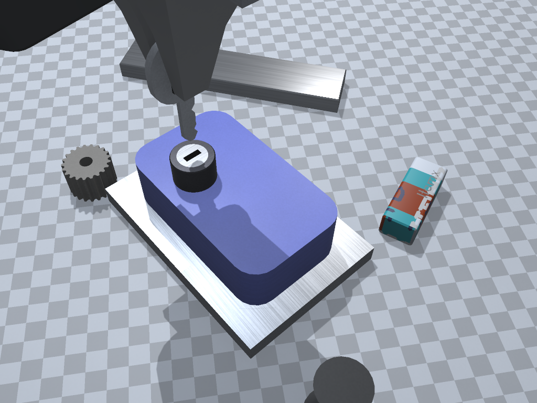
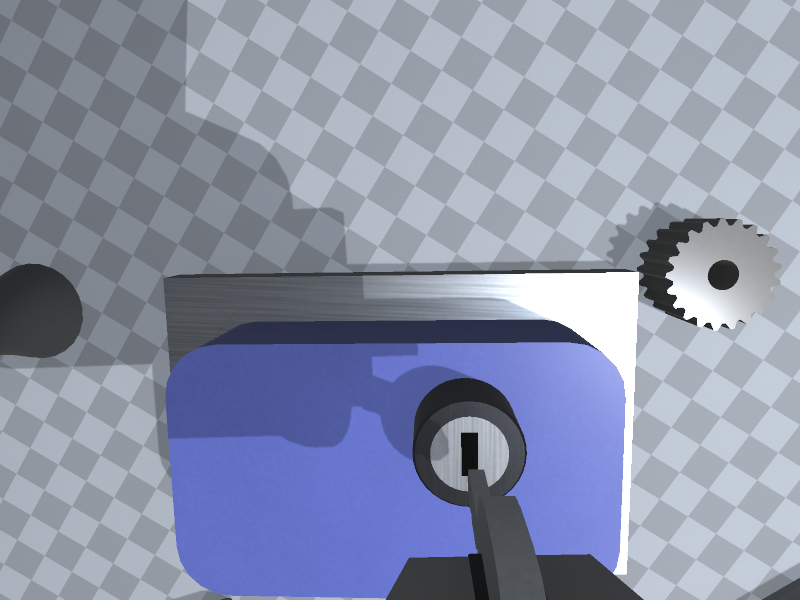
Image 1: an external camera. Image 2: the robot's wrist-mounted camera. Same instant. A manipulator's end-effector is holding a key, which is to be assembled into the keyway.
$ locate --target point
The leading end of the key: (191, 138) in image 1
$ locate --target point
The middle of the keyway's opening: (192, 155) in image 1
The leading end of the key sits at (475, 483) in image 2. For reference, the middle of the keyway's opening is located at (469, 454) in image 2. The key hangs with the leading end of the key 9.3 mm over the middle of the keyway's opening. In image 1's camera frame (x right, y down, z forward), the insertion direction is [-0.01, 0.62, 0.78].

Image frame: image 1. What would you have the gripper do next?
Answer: It's lined up and straight, so guide it straight in.
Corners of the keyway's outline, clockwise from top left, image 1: (182, 158), (197, 149), (201, 153), (186, 161)
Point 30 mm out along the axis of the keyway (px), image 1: (184, 99)
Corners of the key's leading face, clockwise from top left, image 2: (467, 476), (482, 476), (482, 489), (468, 489)
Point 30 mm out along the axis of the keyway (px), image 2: (488, 562)
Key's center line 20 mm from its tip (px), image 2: (490, 562)
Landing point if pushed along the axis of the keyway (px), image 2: (470, 457)
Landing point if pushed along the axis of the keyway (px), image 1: (193, 154)
